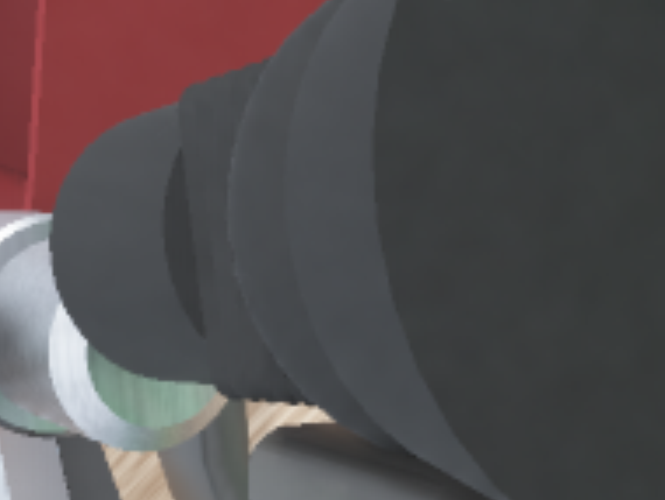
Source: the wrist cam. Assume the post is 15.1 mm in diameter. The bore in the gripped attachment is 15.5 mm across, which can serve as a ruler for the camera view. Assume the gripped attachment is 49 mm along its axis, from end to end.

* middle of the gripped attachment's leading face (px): [178, 245]
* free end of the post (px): [160, 349]
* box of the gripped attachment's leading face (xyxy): [47, 111, 295, 381]
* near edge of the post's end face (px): [87, 340]
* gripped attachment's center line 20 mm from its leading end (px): [323, 226]
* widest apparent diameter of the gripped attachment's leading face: 270 px
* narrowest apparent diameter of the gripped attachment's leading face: 246 px
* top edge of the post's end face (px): [173, 272]
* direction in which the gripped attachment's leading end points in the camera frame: [-0.52, 0.09, 0.85]
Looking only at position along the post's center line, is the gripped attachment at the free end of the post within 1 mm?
yes
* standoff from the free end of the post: 0.9 mm
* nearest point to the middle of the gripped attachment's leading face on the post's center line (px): [165, 350]
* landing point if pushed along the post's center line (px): [172, 244]
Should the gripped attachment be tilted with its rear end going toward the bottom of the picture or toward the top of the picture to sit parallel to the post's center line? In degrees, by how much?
4.8° down
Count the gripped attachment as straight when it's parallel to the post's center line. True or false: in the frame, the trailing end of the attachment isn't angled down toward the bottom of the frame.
True
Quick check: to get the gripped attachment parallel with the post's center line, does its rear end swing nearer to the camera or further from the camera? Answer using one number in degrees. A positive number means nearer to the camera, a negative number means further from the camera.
0.4
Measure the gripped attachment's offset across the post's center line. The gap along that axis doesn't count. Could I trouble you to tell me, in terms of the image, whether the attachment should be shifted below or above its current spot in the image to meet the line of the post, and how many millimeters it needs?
Below, 7.5 mm
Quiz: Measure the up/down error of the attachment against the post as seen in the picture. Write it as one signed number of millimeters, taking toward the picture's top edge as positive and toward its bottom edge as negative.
+7.5 mm
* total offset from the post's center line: 7.5 mm
